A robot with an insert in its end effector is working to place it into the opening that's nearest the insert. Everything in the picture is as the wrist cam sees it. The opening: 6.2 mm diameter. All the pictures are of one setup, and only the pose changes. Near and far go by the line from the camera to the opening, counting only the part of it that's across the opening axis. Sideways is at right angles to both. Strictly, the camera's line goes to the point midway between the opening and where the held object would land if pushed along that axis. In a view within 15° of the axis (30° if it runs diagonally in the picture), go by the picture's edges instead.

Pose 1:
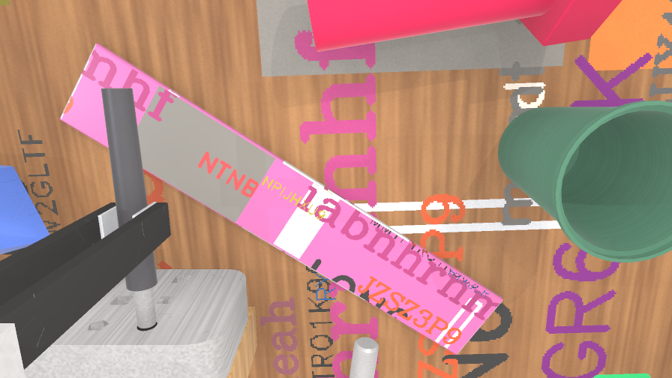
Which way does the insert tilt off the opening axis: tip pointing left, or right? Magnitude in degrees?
left, 0.2 deg

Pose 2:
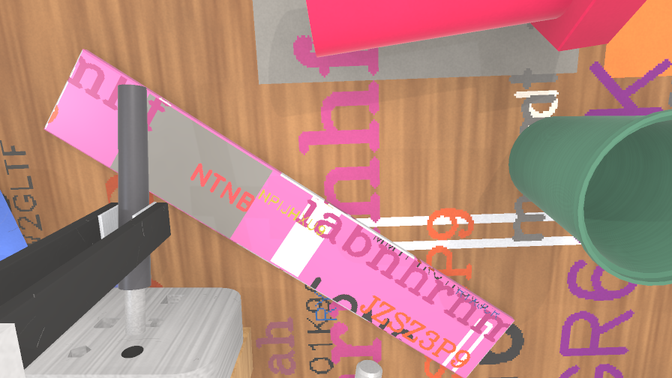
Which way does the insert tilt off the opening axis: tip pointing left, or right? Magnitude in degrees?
left, 5.9 deg
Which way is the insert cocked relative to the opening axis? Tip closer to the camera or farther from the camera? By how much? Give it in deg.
closer, 10.9 deg

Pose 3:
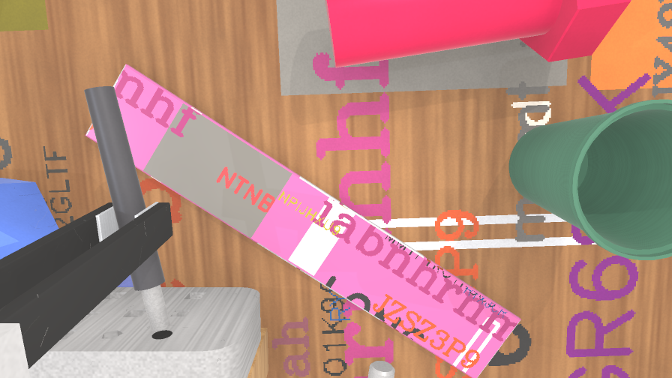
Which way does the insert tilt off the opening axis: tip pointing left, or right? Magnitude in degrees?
right, 9.7 deg

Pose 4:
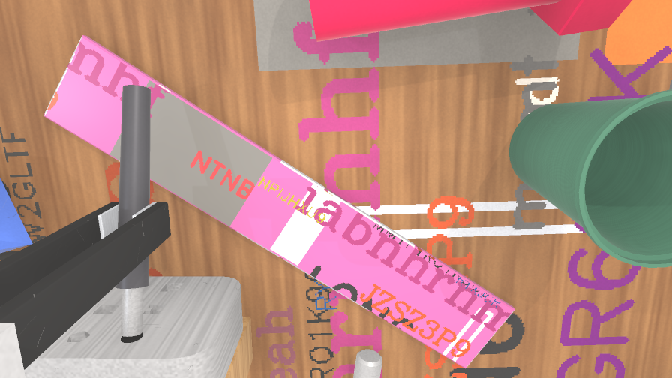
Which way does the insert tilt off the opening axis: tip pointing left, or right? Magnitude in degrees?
left, 7.8 deg
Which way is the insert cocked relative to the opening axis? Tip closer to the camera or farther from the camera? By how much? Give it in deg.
closer, 15.5 deg

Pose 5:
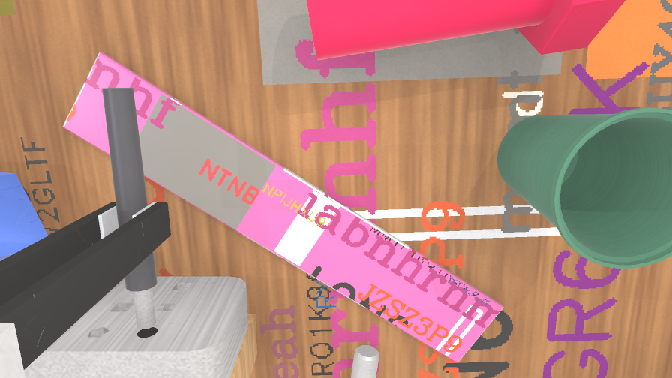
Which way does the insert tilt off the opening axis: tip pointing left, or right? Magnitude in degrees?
0.0 deg
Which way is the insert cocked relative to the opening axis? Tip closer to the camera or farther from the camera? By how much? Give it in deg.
0.0 deg

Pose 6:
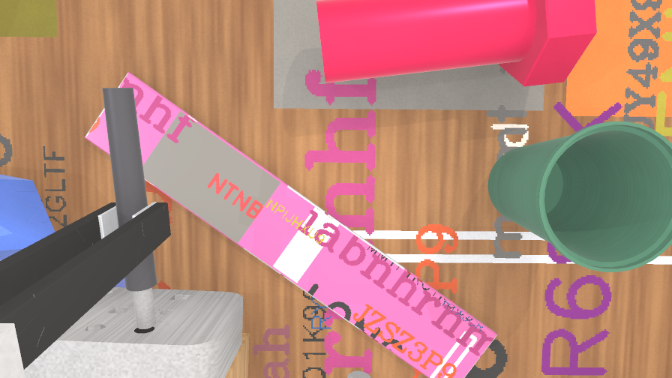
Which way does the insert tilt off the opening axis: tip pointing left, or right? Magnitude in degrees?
right, 6.1 deg
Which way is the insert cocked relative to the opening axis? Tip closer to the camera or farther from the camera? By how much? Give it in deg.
farther, 7.8 deg

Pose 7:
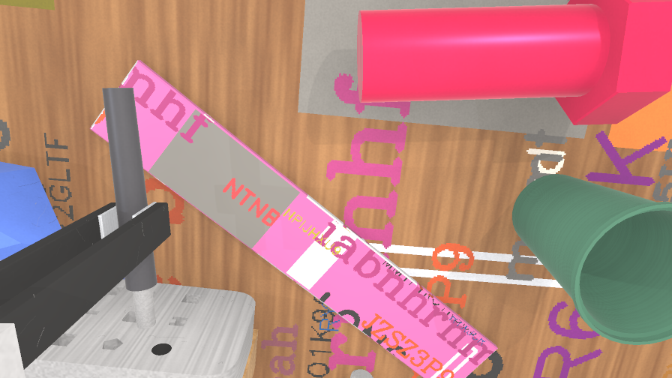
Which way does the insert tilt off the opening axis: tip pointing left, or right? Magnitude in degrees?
right, 6.1 deg
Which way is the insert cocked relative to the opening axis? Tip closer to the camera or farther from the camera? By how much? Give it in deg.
closer, 4.4 deg

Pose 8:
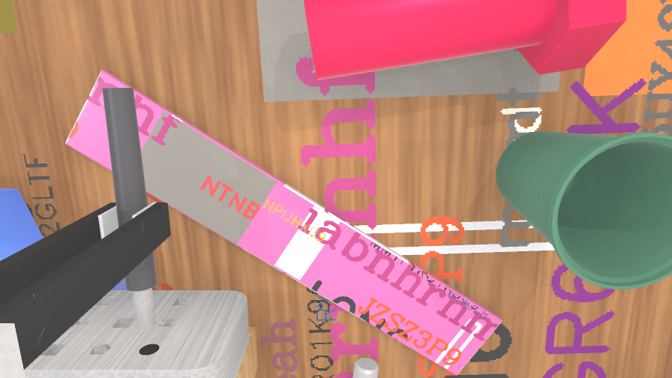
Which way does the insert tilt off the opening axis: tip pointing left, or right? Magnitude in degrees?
0.0 deg
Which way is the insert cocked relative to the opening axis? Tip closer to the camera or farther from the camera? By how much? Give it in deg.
0.0 deg
